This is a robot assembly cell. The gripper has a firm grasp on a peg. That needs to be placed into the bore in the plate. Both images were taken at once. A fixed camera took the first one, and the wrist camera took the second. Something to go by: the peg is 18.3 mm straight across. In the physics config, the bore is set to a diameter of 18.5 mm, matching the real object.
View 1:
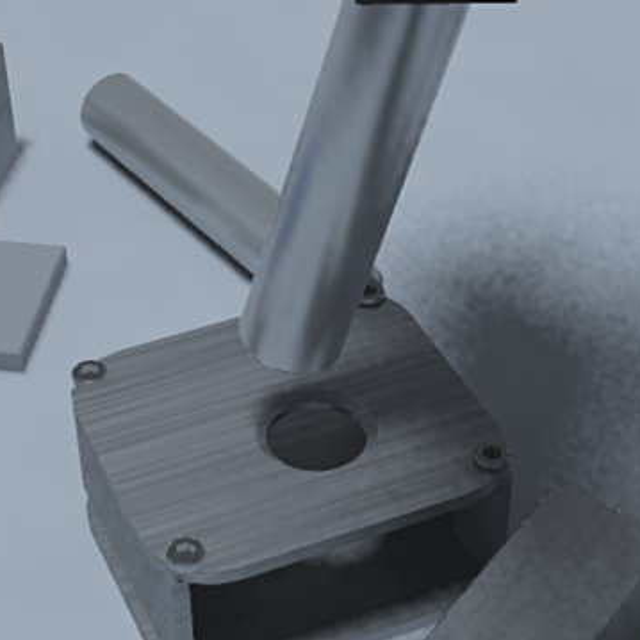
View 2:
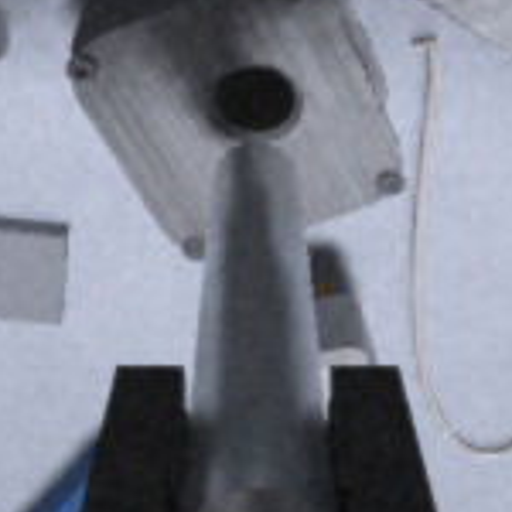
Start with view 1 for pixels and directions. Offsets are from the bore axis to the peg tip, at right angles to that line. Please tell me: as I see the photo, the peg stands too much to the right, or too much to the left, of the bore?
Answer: Too much to the left
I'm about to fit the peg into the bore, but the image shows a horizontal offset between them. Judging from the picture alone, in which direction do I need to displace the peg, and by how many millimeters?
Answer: Right, 5.1 mm.
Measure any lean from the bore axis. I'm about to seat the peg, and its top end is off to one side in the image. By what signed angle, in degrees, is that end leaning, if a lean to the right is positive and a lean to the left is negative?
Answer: 16°
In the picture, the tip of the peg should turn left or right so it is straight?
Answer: right
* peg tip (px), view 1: (287, 346)
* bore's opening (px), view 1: (316, 429)
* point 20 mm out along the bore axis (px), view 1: (316, 345)
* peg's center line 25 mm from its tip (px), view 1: (326, 233)
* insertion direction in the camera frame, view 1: [0.03, 0.74, 0.67]
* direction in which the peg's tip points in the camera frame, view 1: [-0.24, 0.71, 0.66]
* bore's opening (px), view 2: (254, 104)
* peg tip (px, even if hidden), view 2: (255, 179)
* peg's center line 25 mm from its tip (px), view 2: (256, 235)
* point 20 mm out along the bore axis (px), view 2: (254, 160)
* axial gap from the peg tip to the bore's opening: 19.9 mm
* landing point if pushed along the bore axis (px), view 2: (255, 122)
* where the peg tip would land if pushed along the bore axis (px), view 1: (288, 430)
